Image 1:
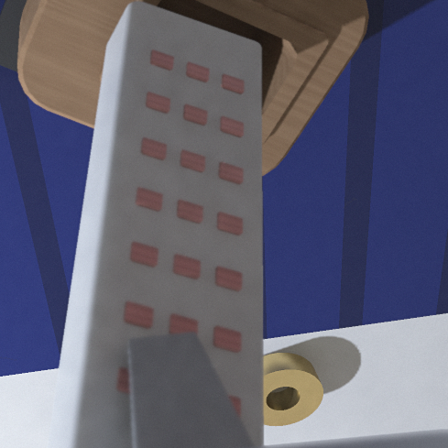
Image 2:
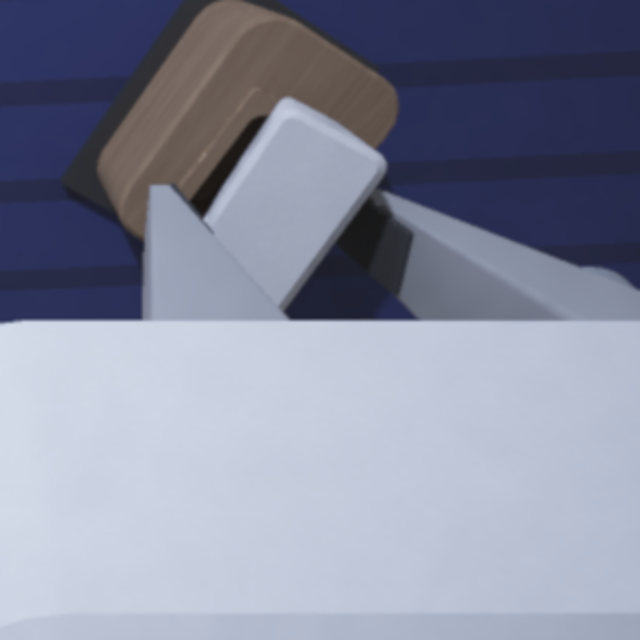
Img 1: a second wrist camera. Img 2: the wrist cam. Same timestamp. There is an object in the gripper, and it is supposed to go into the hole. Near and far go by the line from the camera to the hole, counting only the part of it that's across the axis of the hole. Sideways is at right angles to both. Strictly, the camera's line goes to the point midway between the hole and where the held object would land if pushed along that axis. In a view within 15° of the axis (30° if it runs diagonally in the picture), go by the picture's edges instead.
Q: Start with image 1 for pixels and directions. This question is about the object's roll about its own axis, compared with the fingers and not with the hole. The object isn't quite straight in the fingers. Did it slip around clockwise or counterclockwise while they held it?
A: It slipped around clockwise, 29 degrees.

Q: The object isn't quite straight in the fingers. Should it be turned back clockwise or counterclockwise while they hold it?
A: It should be turned back counterclockwise, 29 degrees.

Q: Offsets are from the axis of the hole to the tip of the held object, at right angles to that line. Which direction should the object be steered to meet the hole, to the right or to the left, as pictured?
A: It should be steered to the right.

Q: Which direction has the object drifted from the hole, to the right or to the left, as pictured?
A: It has drifted to the left.
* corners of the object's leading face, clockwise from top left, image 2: (286,100), (336,127), (273,217), (225,190)

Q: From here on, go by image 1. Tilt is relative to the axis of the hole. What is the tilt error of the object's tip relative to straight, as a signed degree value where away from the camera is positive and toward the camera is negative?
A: -17°

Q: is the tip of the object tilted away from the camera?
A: no
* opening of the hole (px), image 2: (248,180)
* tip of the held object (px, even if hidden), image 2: (279,159)
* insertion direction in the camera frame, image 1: [0.00, -0.54, 0.84]
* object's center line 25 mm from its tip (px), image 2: (279,168)

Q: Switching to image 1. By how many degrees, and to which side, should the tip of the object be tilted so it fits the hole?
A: 22° to the left

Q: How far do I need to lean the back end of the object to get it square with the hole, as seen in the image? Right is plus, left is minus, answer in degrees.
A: 22°

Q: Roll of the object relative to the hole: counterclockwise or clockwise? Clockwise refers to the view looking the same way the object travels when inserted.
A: counterclockwise

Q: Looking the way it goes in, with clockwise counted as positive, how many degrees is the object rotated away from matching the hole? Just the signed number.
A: -4
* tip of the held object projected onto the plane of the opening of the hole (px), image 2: (274,155)
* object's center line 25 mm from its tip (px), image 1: (176,125)

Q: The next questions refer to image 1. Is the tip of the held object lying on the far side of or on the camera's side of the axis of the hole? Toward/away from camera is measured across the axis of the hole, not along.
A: camera's side

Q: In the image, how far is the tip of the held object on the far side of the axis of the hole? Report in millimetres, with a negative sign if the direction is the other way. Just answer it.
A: -9.3
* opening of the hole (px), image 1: (213,60)
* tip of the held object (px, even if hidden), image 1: (182,44)
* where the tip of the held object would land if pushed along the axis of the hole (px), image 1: (180,39)
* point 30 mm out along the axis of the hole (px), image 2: (291,221)

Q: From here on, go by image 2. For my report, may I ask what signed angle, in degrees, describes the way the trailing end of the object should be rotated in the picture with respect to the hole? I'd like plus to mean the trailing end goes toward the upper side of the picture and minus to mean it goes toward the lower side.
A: -12°

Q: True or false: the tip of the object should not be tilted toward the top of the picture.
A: False
